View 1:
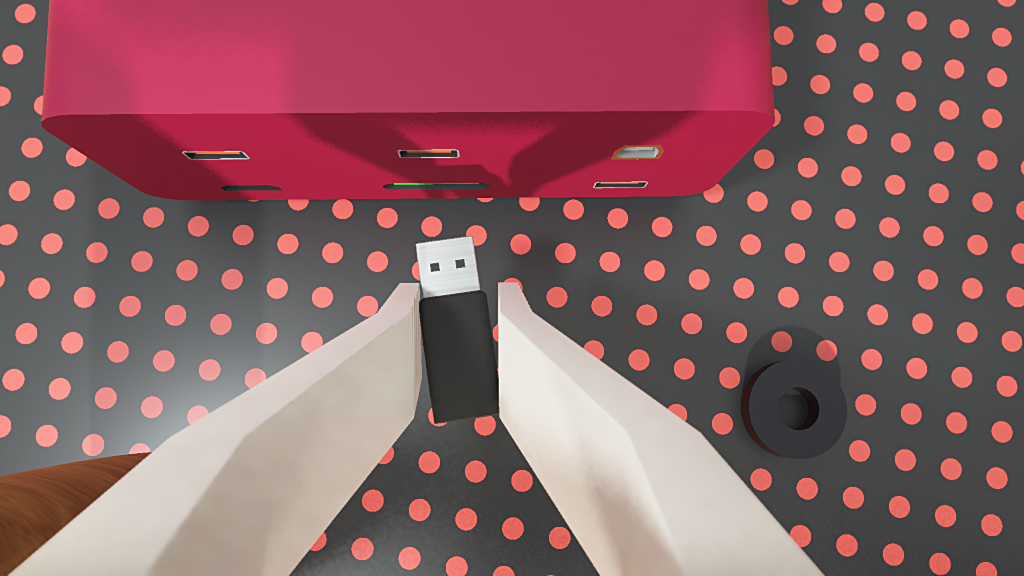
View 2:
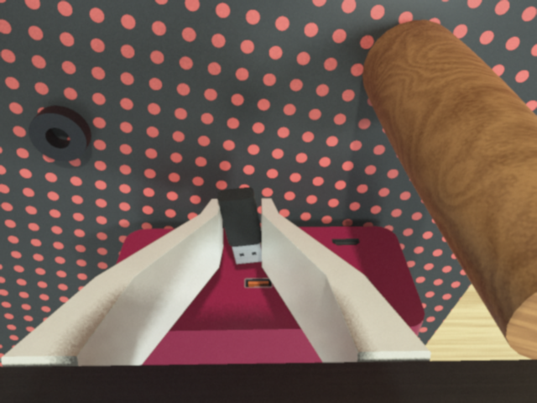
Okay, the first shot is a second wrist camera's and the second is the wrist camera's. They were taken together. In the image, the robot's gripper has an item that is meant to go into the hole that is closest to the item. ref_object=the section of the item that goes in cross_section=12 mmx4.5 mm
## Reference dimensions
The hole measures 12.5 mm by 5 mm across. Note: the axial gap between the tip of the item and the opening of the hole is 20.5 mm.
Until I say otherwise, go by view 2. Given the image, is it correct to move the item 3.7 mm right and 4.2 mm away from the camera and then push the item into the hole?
No. Swing the item's back end 8 deg right and 2 deg away from the camera, pivoting on its tip. Then make that move, and push it straight in.

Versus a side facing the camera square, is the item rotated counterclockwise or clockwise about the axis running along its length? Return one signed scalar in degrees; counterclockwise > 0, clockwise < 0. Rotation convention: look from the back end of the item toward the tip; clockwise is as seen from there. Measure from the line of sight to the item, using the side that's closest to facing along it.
-10
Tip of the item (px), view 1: (444, 241)
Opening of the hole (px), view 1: (428, 153)
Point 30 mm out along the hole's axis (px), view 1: (429, 289)
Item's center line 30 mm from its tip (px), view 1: (463, 382)
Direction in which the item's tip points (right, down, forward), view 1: [-0.15, -0.97, 0.18]
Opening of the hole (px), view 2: (258, 282)
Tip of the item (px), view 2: (250, 259)
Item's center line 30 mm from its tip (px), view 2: (238, 208)
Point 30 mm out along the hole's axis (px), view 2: (257, 236)
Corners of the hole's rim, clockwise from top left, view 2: (245, 279), (271, 278), (271, 286), (245, 287)
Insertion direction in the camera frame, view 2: [-0.01, 0.79, 0.62]
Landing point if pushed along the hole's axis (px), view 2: (250, 289)
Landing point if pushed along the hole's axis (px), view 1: (444, 147)

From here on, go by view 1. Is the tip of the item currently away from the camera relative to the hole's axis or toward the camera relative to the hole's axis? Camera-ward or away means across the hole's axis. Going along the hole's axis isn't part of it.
Toward

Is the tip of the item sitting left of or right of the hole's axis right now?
Right

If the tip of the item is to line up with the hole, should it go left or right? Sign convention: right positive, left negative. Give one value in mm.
-3.3
